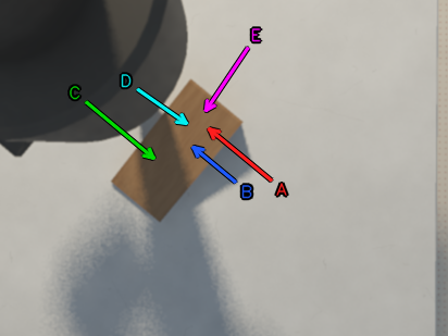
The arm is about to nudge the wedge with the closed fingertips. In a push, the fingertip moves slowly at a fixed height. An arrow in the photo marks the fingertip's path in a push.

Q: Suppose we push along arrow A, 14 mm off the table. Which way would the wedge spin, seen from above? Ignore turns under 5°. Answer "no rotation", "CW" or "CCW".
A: CCW
